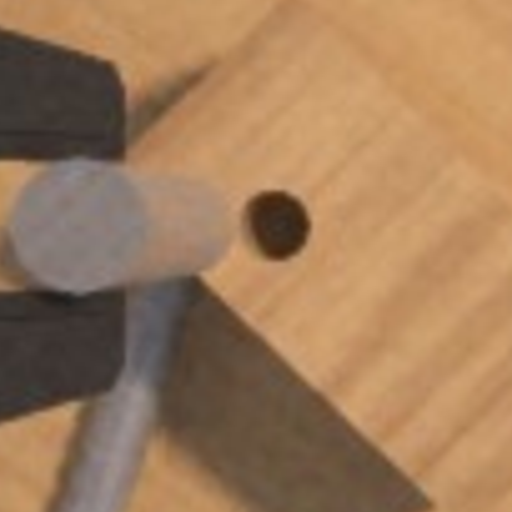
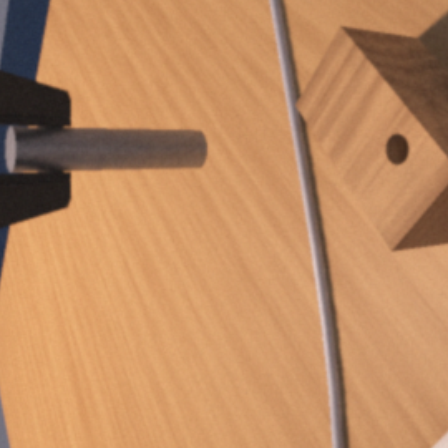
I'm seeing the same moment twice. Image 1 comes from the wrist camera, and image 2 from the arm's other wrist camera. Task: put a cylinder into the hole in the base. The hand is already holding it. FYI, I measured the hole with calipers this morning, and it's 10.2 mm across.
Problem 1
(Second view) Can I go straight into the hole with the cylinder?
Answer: Yes. It's lined up and straight, so slide it straight in.

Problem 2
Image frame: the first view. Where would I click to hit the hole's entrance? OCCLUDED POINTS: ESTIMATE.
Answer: (273, 225)

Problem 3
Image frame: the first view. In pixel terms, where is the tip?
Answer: (184, 226)

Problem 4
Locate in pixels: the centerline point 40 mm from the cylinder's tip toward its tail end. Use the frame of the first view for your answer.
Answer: (95, 225)

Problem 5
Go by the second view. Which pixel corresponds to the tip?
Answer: (198, 149)

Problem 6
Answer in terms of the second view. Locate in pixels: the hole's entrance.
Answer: (397, 149)

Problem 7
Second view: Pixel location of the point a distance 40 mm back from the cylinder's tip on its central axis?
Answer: (35, 149)

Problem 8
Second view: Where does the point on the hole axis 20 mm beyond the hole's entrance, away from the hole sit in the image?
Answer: (350, 149)

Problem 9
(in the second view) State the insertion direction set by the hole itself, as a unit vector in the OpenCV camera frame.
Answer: [0.82, 0.00, 0.57]

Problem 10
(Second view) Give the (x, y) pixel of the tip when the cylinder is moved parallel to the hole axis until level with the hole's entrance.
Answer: (397, 149)

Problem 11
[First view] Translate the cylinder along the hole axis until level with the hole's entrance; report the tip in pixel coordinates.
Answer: (273, 226)

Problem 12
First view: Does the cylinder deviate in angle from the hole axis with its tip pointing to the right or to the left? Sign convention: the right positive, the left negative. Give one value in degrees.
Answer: 0
